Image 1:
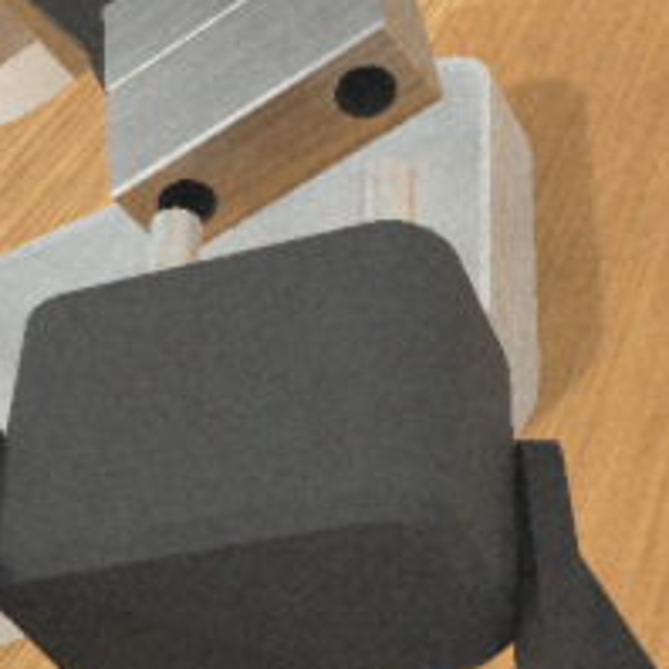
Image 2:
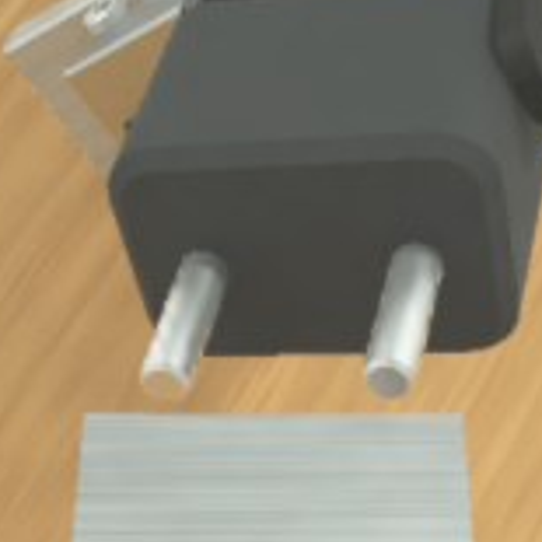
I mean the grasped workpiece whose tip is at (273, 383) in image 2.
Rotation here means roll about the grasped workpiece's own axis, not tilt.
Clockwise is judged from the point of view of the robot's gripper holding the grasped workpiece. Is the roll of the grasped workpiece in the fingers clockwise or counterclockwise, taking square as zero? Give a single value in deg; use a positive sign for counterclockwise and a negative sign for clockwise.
+23
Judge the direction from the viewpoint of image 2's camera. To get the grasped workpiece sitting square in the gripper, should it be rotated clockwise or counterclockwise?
counterclockwise
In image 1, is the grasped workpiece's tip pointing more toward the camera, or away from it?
away
